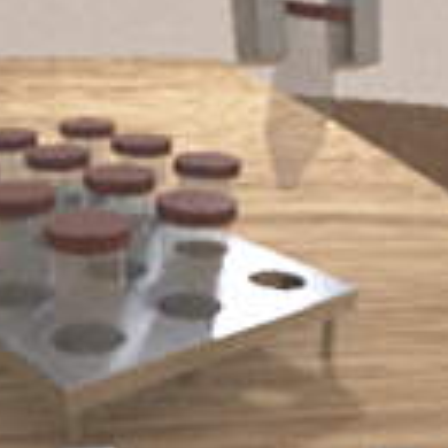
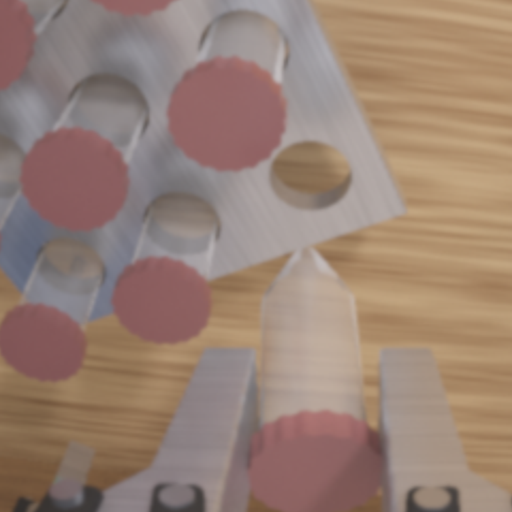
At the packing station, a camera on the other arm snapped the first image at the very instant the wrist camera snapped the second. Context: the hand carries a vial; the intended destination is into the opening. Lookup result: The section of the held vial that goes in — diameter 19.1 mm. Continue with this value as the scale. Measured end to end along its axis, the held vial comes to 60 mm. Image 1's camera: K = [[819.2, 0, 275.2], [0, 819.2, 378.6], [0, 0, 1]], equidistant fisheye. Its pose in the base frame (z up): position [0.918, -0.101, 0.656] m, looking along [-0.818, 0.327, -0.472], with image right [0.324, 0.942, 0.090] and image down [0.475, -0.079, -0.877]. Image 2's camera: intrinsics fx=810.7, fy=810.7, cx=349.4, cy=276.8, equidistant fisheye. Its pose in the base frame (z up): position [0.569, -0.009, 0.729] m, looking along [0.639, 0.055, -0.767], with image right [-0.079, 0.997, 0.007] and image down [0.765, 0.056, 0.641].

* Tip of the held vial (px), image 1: (285,188)
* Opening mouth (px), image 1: (276,280)
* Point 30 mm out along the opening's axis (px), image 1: (285,193)
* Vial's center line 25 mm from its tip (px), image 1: (297,112)
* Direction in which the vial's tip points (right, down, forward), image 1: [-0.15, 0.88, 0.45]
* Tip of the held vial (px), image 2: (305,255)
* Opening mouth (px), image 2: (310,176)
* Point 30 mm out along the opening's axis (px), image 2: (305,249)
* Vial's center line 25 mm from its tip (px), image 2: (309,333)
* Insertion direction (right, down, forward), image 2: [-0.01, -0.64, 0.77]
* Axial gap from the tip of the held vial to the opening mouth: 32 mm
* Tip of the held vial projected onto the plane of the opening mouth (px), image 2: (310,176)
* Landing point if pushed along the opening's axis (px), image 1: (276,280)

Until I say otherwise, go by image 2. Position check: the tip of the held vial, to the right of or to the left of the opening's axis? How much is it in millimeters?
0 mm
